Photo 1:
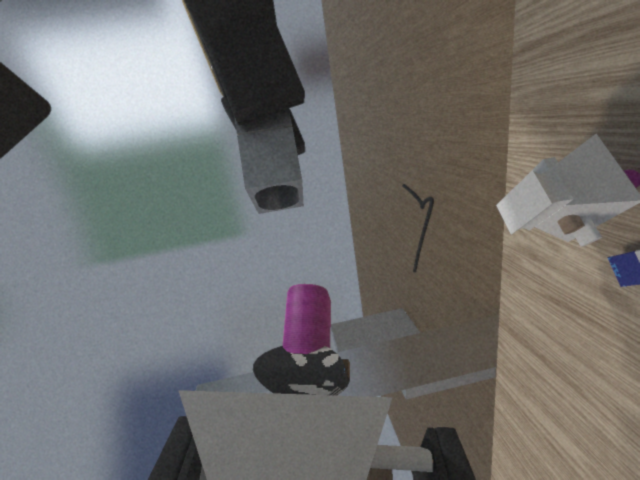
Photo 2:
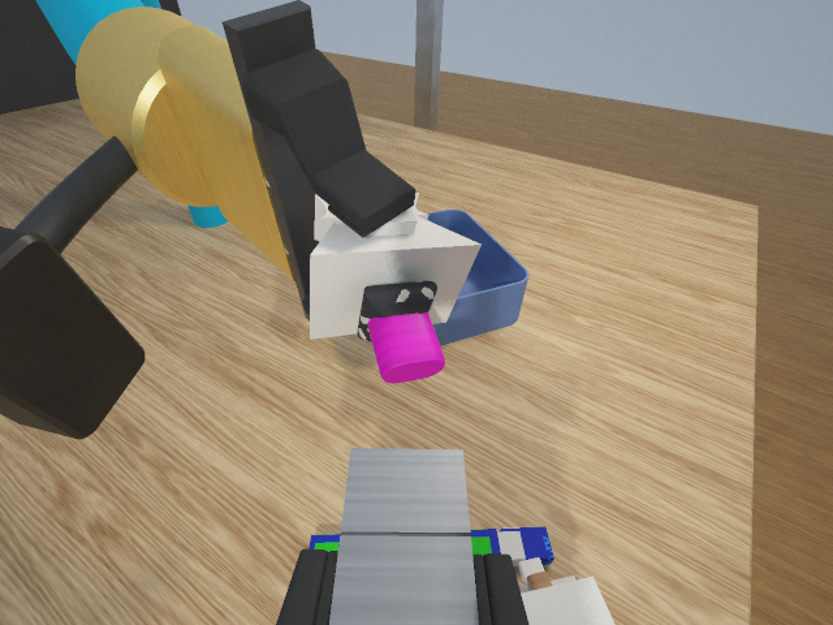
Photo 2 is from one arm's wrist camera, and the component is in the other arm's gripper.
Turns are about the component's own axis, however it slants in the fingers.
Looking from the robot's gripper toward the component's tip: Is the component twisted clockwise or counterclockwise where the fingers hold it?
Counterclockwise
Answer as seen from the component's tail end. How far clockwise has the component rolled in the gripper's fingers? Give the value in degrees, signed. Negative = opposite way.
-8
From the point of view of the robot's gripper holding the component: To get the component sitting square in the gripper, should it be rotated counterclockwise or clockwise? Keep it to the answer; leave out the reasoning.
Clockwise
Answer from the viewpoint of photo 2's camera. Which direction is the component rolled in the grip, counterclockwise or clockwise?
Clockwise
